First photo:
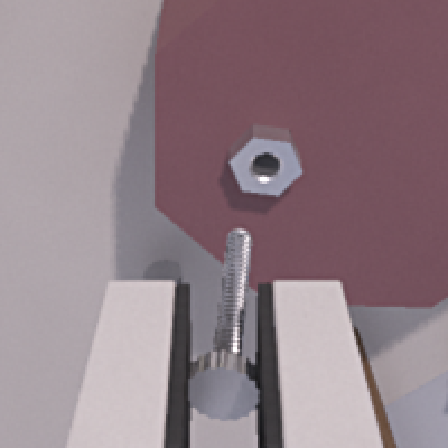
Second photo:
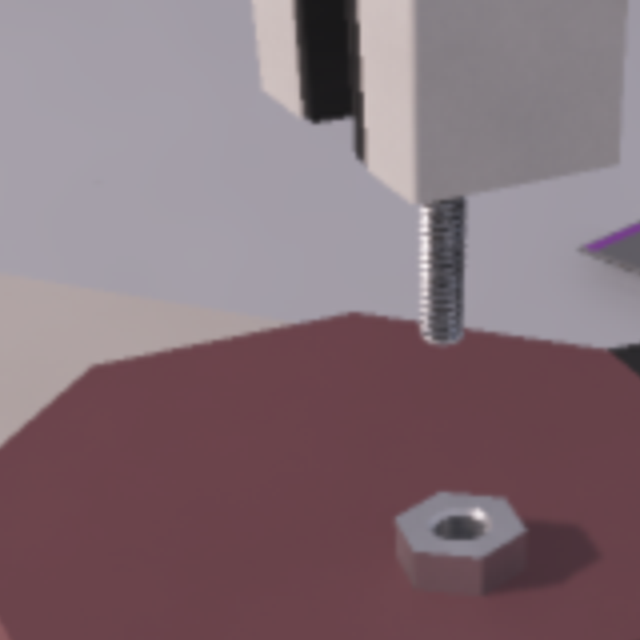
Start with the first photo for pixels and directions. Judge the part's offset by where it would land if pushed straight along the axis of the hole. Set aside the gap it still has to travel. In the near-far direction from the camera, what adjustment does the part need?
Move it farther from the camera.
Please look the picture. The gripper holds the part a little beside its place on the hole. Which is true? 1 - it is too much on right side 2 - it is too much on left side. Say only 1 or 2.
2
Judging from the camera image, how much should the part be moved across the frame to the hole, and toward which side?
5.1 mm toward the right
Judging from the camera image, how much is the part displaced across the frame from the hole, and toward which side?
5.1 mm toward the left
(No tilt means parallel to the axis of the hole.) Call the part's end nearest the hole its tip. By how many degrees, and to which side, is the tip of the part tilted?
5° to the right
